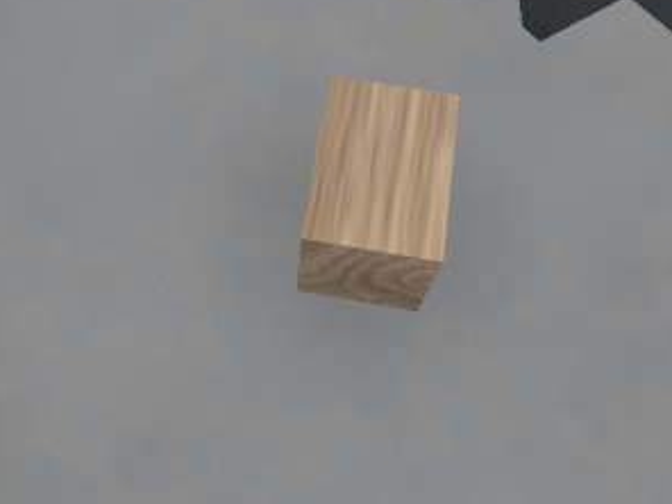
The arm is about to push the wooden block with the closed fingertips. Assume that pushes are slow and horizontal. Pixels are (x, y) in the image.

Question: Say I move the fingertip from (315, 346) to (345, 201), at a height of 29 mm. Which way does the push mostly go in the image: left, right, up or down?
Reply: up

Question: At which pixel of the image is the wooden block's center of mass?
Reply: (374, 197)

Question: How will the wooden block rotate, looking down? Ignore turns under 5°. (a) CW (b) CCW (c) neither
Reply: a
